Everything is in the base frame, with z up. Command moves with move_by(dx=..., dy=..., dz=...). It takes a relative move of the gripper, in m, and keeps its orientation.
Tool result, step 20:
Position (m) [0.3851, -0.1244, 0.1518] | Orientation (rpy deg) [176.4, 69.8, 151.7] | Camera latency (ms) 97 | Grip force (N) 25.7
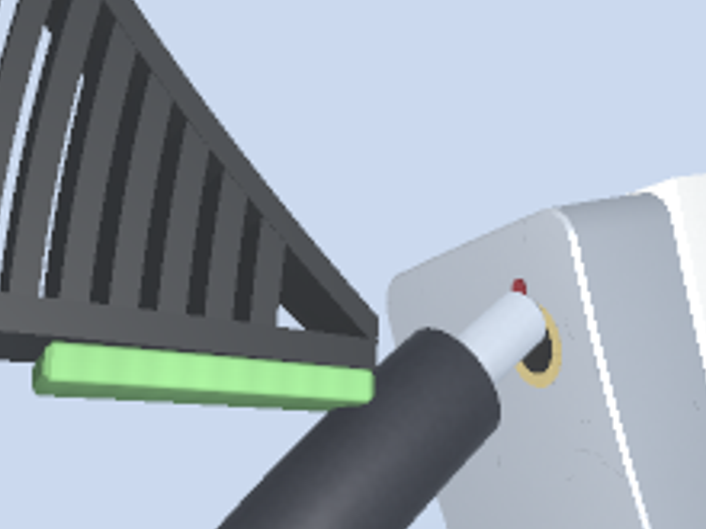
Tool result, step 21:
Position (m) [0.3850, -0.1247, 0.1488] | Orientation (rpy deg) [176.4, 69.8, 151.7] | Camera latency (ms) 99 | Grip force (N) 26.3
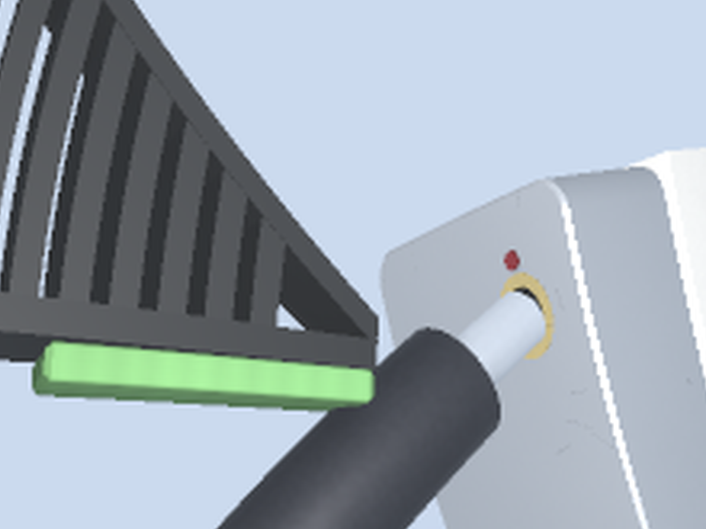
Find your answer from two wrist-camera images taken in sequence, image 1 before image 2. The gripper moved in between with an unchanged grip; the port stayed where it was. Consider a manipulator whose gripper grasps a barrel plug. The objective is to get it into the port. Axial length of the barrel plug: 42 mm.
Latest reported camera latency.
99 ms

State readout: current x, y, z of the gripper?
[0.3850, -0.1247, 0.1488]

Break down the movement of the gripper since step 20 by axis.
[-0.0001, -0.0003, -0.0030]
